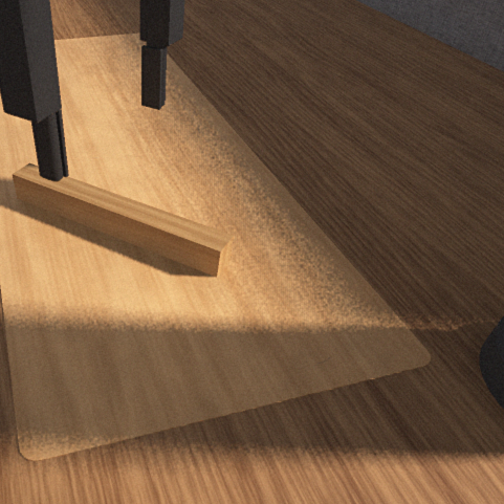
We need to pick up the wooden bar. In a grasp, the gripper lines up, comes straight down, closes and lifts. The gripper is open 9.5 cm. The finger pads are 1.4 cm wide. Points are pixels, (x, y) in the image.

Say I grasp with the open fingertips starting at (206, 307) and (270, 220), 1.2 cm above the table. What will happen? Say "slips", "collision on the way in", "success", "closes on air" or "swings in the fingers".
closes on air
